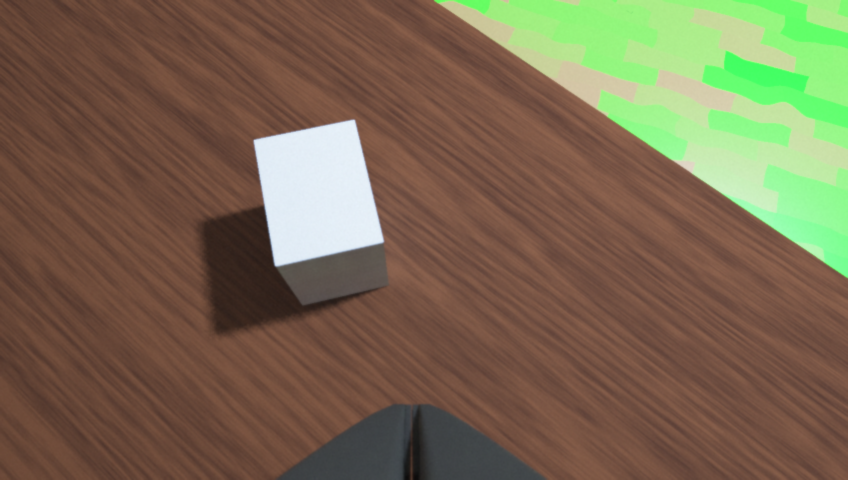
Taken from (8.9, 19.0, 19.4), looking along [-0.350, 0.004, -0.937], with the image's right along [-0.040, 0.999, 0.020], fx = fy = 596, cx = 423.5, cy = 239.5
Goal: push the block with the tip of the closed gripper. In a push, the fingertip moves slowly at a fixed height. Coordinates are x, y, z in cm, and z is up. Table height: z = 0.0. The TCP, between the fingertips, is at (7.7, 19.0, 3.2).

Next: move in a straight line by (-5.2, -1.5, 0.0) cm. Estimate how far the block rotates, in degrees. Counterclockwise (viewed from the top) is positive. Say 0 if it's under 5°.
14

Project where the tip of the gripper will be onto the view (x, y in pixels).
(370, 224)
